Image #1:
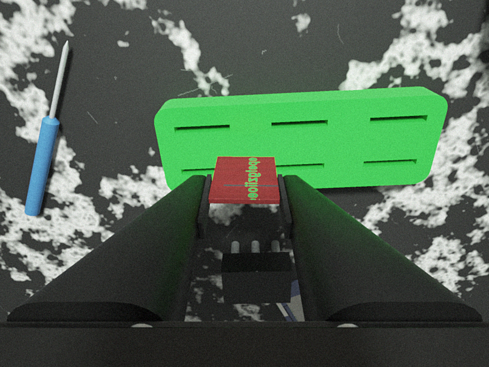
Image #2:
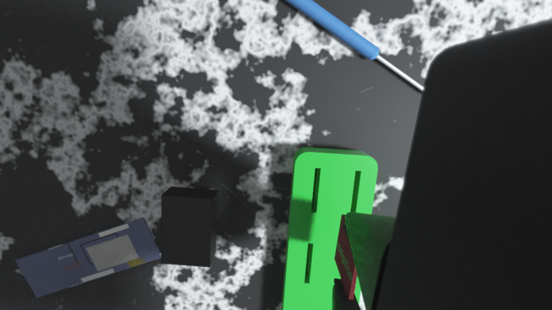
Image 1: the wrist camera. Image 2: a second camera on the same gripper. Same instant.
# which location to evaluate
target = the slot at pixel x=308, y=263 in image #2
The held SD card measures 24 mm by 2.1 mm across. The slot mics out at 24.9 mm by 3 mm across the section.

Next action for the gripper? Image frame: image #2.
Twist the held SD card 2.9° counterclockwise, as seen from its rear end. Move the held SD card 1.98 cm left and 1.84 cm farther from the camera. Then push it straight in.
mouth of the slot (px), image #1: (297, 167)
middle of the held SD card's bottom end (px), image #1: (245, 158)
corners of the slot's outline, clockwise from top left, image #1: (271, 165), (324, 163), (324, 168), (271, 170)
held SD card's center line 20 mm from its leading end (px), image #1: (244, 183)
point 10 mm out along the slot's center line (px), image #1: (301, 177)
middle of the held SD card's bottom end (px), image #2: (339, 236)
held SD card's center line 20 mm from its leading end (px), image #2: (348, 257)
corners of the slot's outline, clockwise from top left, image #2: (308, 243), (313, 243), (309, 283), (304, 283)
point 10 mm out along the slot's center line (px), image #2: (310, 274)
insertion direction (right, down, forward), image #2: [0.01, -0.20, 0.98]
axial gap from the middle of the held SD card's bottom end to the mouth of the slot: 1.34 cm
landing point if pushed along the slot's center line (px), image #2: (334, 225)
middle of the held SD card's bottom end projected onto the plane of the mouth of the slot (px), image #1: (245, 145)
